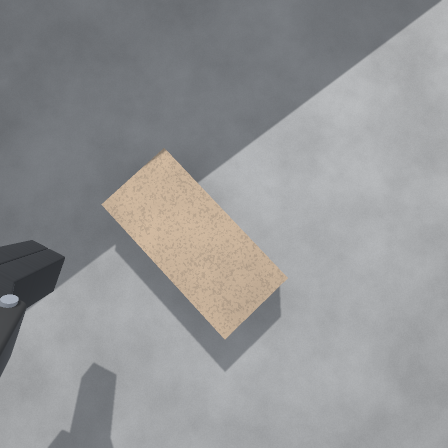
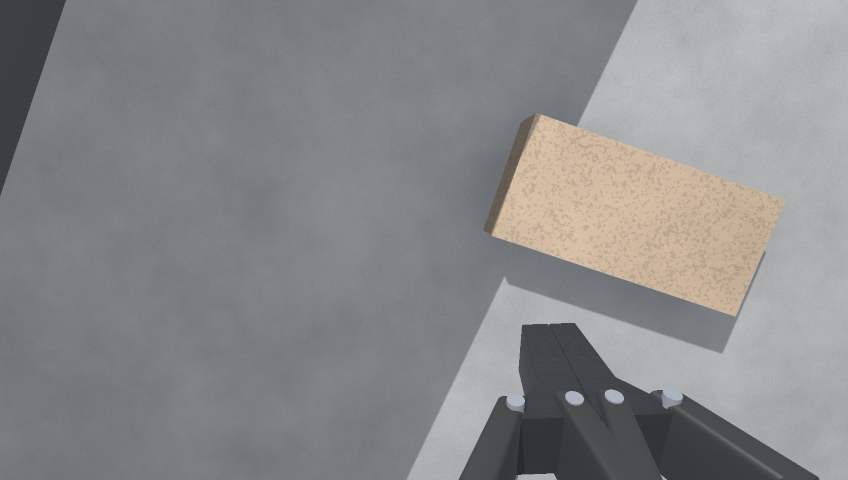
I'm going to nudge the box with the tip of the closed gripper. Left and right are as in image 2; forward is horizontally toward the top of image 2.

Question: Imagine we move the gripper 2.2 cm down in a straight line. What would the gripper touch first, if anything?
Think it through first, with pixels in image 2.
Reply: Path of the gripper's tip: [546, 347] to [529, 326]
Height above the table: 6.8 cm to 4.6 cm
Nothing is in the way.
Answer: Nothing
